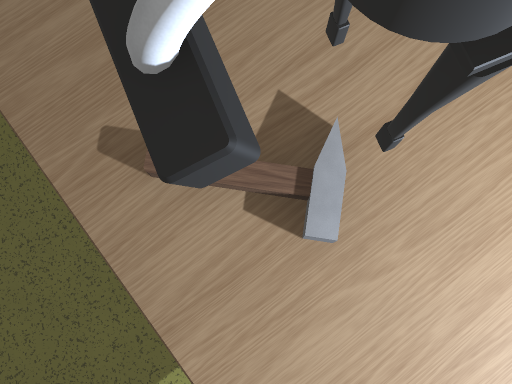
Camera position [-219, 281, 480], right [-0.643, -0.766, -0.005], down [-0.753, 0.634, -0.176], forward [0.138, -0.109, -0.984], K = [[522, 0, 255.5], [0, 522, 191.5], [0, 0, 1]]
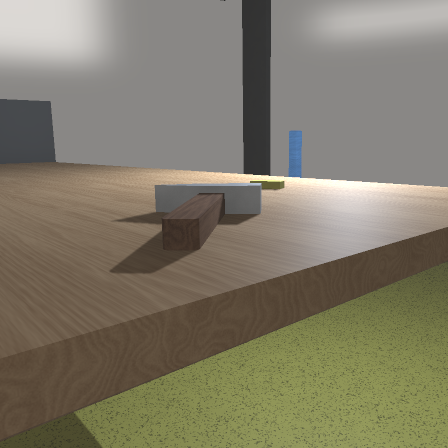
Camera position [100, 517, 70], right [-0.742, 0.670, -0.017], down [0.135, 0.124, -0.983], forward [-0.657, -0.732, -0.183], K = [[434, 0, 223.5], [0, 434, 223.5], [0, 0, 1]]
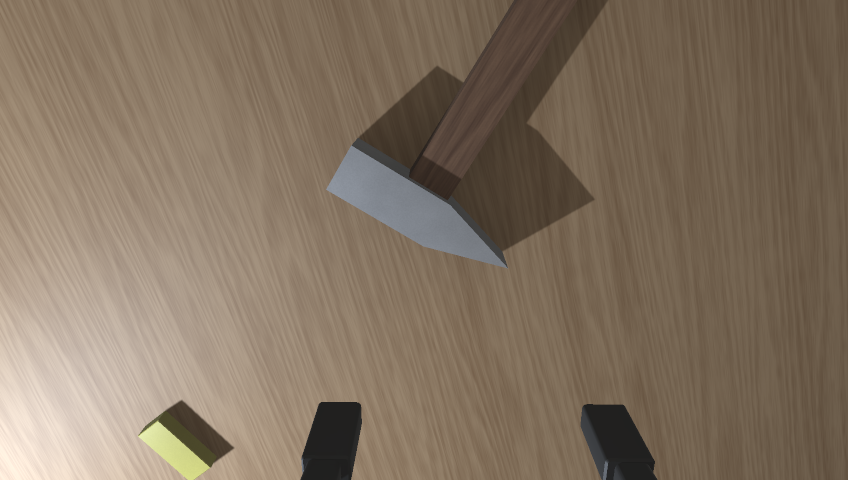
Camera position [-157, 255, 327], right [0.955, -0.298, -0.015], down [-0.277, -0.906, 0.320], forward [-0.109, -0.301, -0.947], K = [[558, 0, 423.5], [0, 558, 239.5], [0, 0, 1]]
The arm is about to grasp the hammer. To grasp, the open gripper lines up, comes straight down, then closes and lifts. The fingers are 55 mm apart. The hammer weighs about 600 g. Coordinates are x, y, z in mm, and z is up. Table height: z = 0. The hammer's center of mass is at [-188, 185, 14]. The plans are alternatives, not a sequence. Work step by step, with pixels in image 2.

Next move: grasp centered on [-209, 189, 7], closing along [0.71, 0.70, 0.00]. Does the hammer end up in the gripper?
Open fingertips: [233, 208] and [234, 200]
Their height above the table: 7 mm
Way in: clear.
The fingers overlap it by 21 mm from their tips.
Width at the pads: 28 mm
Once gripped, the pads press on it head-on.
Weight: about 600 g
Center of mass: [216, 199], 18 mm horizontally from the middle of where it's gripped
The pads can hold that.
Answer: Yes

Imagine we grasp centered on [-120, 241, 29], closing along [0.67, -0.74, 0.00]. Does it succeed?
Open fingertips: [165, 195] and [232, 194]
Their height above the table: 29 mm
Way in: clear.
Between the pads: nothing. They close 8 mm short of it.
Answer: No.

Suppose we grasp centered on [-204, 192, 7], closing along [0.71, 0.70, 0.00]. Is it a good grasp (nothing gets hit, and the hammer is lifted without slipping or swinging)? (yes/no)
Open fingertips: [231, 209] and [233, 202]
Their height above the table: 7 mm
Way in: clear.
The fingers overlap it by 22 mm from their tips.
Width at the pads: 28 mm
Once gripped, the pads press on it head-on.
Weight: about 600 g
Center of mass: [216, 199], 17 mm horizontally from the middle of where it's gripped
The pads can hold that.
Answer: yes
